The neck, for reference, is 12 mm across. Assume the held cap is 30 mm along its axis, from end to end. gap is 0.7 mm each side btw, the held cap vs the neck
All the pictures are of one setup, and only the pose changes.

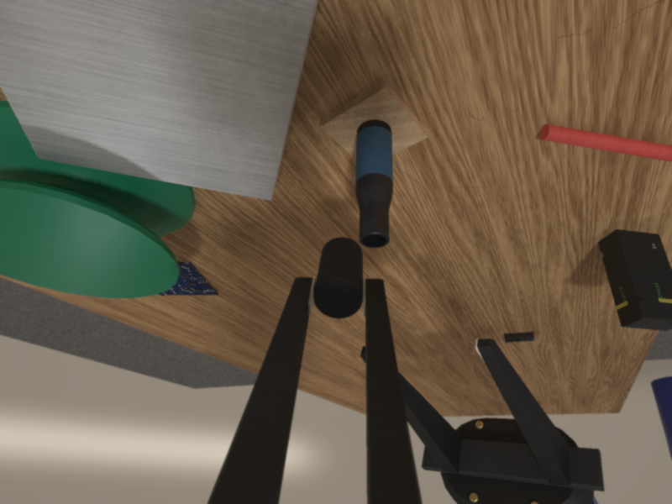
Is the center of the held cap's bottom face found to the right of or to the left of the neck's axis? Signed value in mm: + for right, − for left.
-12.5
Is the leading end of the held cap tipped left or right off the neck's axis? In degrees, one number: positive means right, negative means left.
0
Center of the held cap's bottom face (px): (341, 255)
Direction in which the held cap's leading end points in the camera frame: [0.06, -0.47, 0.88]

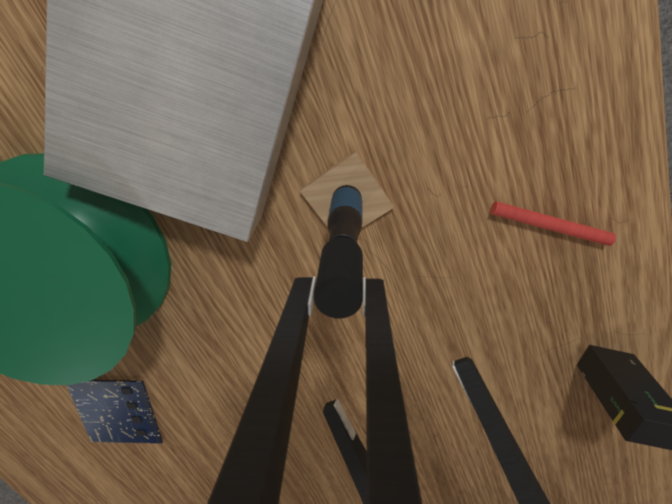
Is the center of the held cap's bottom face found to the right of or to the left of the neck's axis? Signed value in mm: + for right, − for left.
0.0
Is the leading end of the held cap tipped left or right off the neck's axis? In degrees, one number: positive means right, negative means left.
0
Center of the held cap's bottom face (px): (341, 255)
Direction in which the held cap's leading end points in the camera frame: [0.06, -0.47, 0.88]

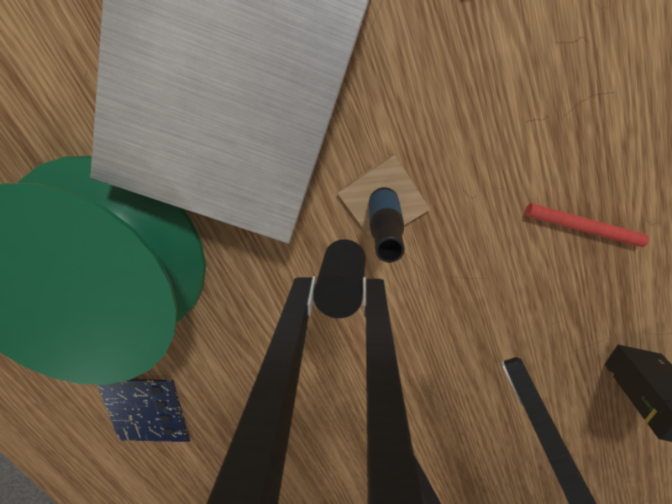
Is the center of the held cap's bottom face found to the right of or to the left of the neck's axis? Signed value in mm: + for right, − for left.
-18.0
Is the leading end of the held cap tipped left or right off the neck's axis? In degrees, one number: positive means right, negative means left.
+3
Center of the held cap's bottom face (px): (345, 258)
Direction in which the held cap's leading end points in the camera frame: [0.11, -0.42, 0.90]

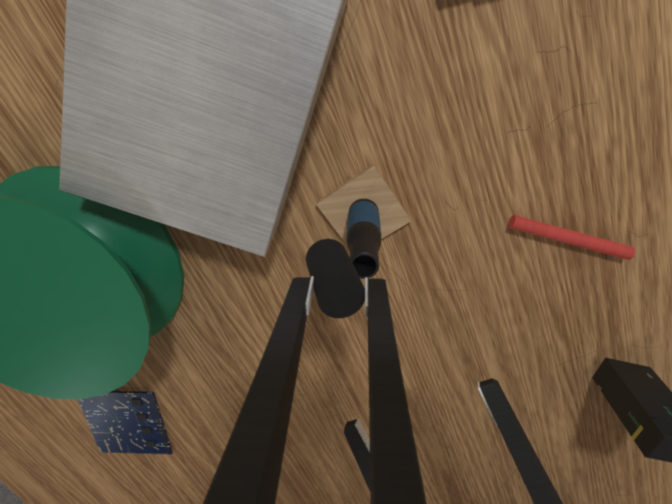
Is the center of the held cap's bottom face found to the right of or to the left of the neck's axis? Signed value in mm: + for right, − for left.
-15.1
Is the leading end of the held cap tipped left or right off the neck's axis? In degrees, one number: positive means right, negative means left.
-14
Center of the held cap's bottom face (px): (326, 257)
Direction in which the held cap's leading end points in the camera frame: [-0.18, -0.43, 0.88]

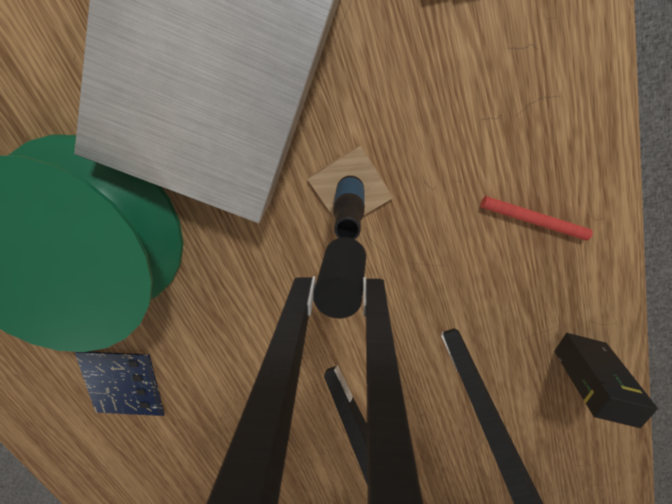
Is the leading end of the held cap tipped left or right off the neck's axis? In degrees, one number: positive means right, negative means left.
+3
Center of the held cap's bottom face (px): (345, 255)
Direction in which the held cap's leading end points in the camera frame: [0.11, -0.46, 0.88]

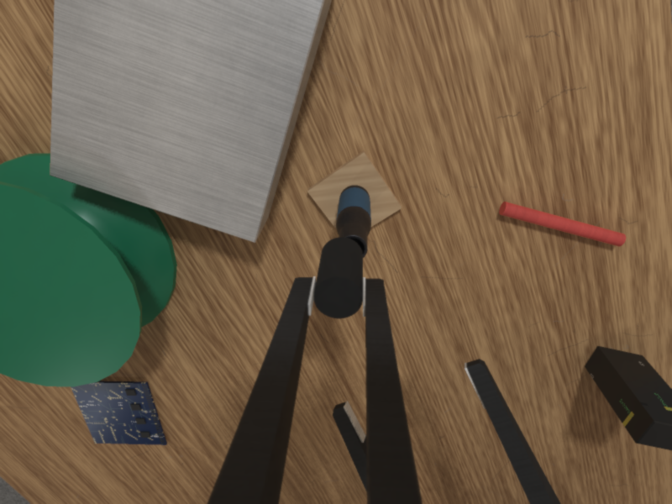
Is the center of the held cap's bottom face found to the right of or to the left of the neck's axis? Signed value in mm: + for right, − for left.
-4.0
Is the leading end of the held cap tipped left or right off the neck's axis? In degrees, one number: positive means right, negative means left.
0
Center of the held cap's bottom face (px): (341, 255)
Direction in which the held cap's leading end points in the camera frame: [0.06, -0.47, 0.88]

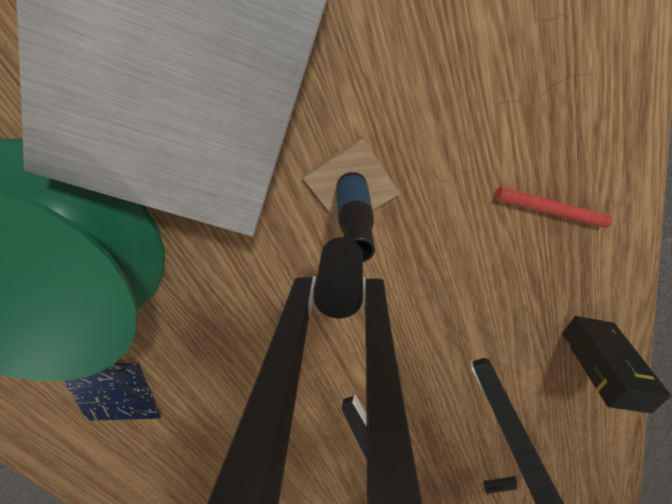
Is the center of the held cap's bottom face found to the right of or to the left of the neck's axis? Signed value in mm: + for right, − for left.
-7.2
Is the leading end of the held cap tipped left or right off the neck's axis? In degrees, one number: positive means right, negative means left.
+4
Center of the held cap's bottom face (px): (341, 255)
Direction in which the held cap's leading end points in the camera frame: [0.06, -0.47, 0.88]
